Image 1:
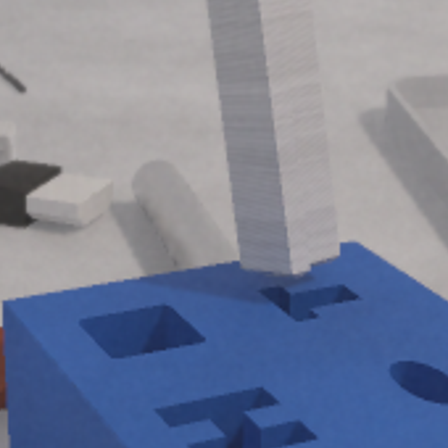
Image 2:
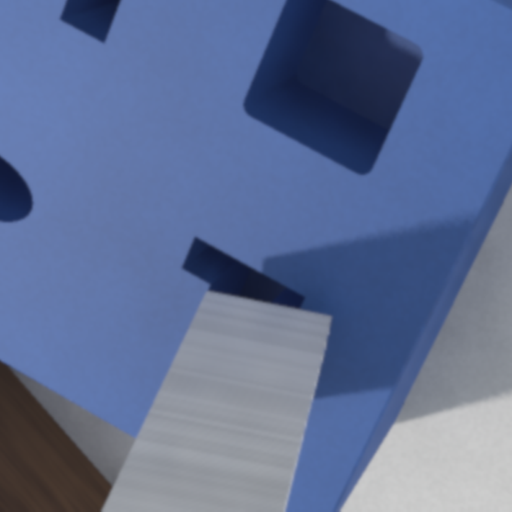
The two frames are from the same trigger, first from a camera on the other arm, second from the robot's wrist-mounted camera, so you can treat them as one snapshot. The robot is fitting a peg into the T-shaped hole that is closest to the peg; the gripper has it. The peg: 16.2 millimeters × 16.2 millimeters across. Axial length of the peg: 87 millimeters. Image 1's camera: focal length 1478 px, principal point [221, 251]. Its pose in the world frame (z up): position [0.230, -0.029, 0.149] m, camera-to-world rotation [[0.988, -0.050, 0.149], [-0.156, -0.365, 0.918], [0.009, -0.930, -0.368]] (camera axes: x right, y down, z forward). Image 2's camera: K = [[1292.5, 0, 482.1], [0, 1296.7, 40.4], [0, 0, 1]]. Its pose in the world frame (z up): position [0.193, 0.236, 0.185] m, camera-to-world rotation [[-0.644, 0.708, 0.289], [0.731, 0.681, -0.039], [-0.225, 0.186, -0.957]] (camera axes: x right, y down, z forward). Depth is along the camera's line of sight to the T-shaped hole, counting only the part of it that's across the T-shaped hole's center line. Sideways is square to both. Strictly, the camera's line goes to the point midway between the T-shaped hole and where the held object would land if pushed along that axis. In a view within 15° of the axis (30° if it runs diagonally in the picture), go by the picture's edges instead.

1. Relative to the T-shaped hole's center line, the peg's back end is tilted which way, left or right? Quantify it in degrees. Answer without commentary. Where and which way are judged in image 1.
left, 9 degrees

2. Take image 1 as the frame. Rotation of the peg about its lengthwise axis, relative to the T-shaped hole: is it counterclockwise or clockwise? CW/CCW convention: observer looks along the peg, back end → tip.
counterclockwise

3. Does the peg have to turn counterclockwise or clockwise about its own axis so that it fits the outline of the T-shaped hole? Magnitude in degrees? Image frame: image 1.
clockwise, 12 degrees

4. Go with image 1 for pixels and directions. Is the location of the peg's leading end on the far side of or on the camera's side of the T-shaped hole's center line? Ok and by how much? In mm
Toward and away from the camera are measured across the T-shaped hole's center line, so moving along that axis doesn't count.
far side, 6 mm

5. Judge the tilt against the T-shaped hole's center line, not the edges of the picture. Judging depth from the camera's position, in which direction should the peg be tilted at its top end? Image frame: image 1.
Toward the camera's position

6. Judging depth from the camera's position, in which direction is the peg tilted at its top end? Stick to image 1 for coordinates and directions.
Away from the camera's position
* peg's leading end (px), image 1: [298, 267]
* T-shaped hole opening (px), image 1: [314, 298]
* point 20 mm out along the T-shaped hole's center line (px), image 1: [318, 201]
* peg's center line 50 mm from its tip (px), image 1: [267, 13]
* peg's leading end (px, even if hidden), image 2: [259, 355]
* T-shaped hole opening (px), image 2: [226, 318]
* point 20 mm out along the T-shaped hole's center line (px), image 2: [156, 385]
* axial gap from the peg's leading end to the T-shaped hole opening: 4 mm
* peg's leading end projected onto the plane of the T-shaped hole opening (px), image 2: [271, 343]
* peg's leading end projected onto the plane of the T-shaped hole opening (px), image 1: [298, 285]
